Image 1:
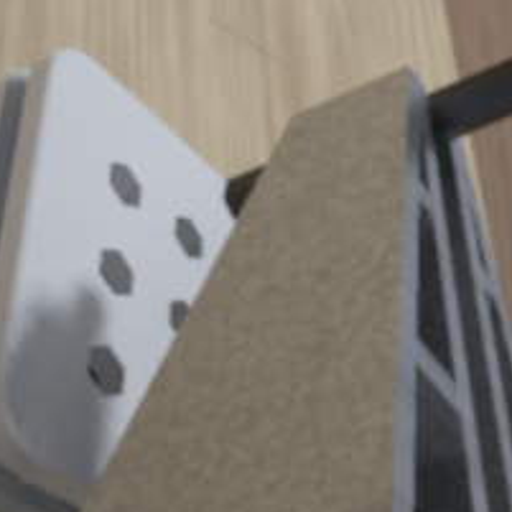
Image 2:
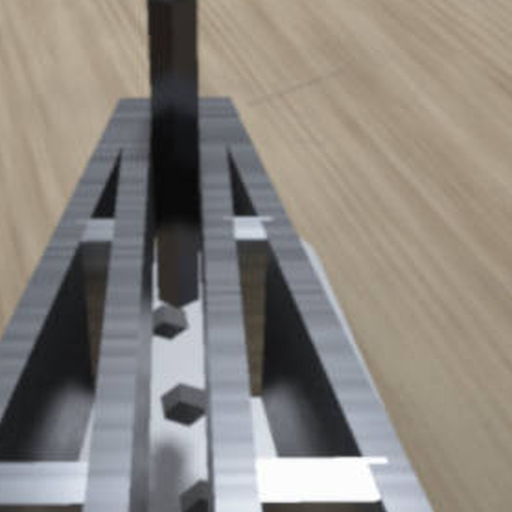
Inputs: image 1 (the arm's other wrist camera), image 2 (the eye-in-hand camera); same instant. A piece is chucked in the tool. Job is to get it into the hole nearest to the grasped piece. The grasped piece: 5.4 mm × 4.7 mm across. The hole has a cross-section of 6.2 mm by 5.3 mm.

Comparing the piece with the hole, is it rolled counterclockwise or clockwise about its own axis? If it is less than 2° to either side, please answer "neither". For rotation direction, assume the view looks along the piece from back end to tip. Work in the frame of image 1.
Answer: clockwise

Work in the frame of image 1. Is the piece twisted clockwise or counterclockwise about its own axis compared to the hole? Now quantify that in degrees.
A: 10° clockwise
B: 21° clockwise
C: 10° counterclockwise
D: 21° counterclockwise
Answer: A

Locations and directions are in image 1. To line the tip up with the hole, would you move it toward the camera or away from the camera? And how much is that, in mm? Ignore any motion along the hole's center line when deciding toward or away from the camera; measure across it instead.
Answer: toward, 1.8 mm

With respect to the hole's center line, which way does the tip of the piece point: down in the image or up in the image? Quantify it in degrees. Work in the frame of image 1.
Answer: 0°
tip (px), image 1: [234, 204]
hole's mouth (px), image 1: [116, 272]
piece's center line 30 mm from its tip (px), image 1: [485, 97]
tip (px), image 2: [178, 292]
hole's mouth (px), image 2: [184, 404]
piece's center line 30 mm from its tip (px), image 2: [173, 63]
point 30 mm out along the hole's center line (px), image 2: [180, 202]
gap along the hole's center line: 15.1 mm
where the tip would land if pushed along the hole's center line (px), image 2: [180, 386]
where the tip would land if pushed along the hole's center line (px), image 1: [118, 253]
